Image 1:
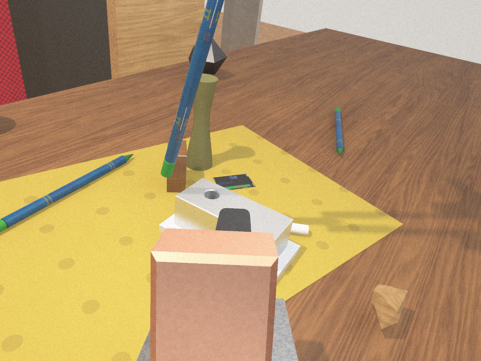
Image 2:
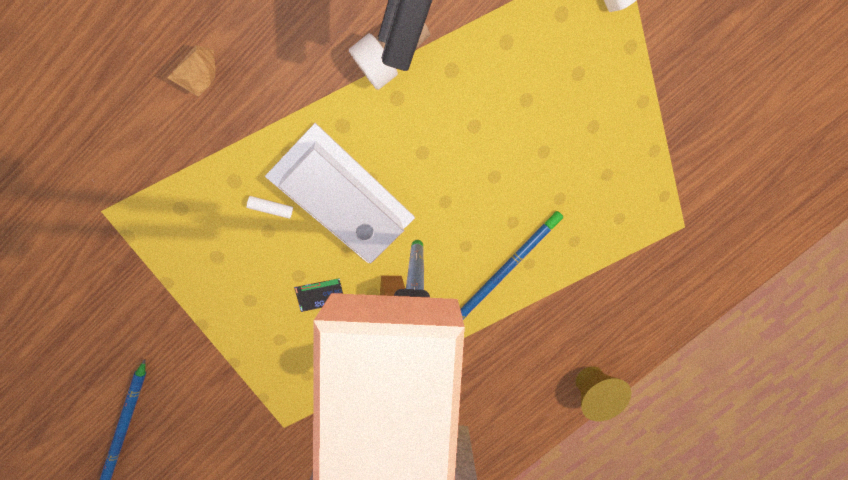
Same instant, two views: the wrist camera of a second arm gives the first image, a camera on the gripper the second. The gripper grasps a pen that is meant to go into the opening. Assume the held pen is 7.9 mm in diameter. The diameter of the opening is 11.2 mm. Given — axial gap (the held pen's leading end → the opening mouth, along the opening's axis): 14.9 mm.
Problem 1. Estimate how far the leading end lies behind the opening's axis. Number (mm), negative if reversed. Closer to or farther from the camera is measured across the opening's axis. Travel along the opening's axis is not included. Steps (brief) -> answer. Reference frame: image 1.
Image 1: leading end at (166, 174), opening at (211, 194)
Image 2: leading end at (417, 245), opening at (364, 232)
Let g be the gap along the axis, d the offset away from image 1's camera, and s the offset to the right in image 1
s ≈ -33.1 mm
In image 1 it looks 10.7 mm out along the axis: 0.82 g + 0.57 d + 0.04 s = 10.7
In image 2 it looks 13.2 mm out along the axis: 0.36 g + 0.9 d - 0.24 s = 13.2
Solving: g = 14.7 mm, d = 0.0 mm
Final answer: 0.0

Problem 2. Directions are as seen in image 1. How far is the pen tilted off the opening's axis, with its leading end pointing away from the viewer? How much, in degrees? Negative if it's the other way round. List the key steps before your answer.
If it were straight, the pen would be seen about 58° from end-on
It's seen about 48° from end-on
Its back end leans 58 - 48 = 10° toward the viewer, so its leading end points away from the viewer
Final answer: +10

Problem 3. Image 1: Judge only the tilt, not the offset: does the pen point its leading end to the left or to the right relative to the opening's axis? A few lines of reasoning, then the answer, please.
Leading end at (166, 174)
50 mm back along its center line: (182, 116)
If it were straight, that would be at (166, 106)
The difference has a component of 16.7 px to the right
At about 1.64 px/mm, that's 16.7 / 1.64 = 10.2 mm
Its back end leans asin(10.2 / 50) = 12° that way, so its leading end points to the left
Final answer: Left
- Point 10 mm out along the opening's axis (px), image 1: (212, 182)
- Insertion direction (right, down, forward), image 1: [-0.12, 0.84, 0.54]
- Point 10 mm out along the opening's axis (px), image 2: (365, 238)
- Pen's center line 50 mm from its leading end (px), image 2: (416, 263)
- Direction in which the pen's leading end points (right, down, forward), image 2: [0.01, -0.18, 0.98]
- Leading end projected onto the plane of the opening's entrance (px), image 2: (413, 236)
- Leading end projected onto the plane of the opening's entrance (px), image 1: (165, 192)
